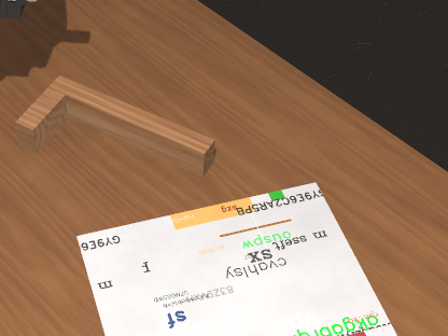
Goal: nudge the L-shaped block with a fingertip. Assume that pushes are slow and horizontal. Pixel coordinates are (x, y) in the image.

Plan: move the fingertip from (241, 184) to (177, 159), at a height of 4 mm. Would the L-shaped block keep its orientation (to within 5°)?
Yes
